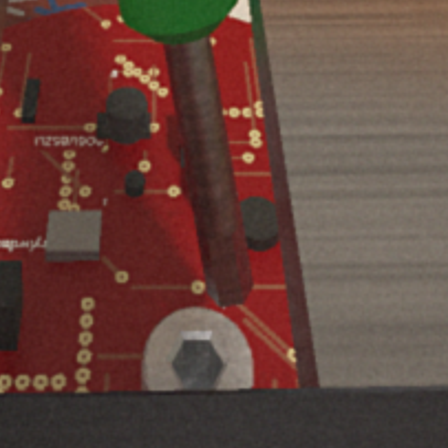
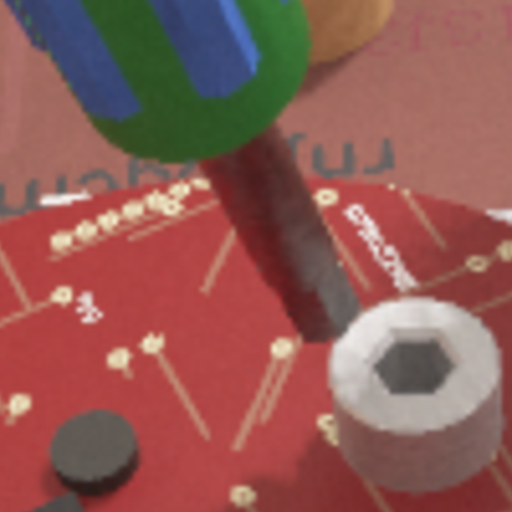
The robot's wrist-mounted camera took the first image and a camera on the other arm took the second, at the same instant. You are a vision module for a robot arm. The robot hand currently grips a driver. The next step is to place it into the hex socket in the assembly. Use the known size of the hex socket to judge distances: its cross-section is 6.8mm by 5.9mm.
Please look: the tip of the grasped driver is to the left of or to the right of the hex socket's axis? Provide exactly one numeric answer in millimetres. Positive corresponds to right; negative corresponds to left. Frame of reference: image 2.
-6.6

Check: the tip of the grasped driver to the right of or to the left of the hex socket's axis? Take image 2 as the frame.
left

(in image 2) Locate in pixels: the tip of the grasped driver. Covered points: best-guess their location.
[325, 313]

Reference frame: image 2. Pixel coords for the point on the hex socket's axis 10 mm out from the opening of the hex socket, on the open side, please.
[404, 280]

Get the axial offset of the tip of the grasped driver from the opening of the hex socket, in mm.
4.7

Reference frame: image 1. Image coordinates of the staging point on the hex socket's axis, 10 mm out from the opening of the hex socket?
[199, 301]

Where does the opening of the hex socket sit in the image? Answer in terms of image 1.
[197, 359]

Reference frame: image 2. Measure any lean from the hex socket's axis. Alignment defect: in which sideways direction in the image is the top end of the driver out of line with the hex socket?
Left

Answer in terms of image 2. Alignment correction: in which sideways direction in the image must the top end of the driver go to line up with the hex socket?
Right

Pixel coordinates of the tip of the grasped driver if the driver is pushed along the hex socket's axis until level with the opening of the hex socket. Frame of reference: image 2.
[331, 350]

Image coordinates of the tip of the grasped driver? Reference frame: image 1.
[230, 292]

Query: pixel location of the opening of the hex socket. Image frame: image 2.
[413, 361]

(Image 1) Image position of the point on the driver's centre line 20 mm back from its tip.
[205, 148]

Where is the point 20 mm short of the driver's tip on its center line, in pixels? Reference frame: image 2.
[266, 198]

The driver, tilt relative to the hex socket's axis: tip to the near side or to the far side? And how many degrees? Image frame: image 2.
14.5° to the far side

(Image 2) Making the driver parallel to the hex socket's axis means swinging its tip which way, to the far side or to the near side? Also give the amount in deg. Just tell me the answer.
14.5° to the near side

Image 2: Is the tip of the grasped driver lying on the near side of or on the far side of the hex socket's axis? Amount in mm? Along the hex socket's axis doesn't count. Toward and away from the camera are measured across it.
2.4 mm to the far side

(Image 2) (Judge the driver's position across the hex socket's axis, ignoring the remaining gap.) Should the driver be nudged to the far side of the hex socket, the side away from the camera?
No

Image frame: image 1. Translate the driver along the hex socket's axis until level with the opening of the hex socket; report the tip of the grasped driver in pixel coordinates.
[229, 318]
